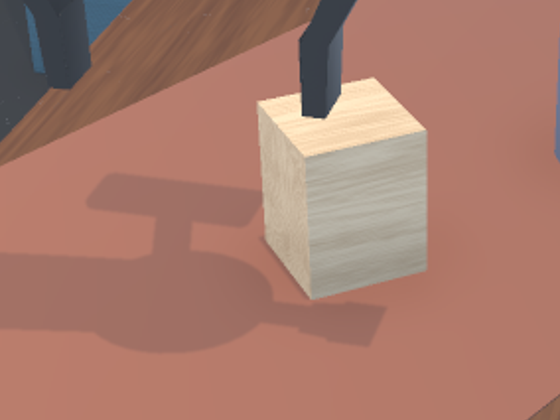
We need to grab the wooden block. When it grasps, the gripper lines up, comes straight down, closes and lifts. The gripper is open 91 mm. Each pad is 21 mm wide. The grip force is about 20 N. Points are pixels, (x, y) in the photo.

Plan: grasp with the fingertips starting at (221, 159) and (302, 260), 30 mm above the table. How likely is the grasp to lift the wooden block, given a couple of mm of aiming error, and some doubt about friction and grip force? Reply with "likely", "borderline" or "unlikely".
borderline
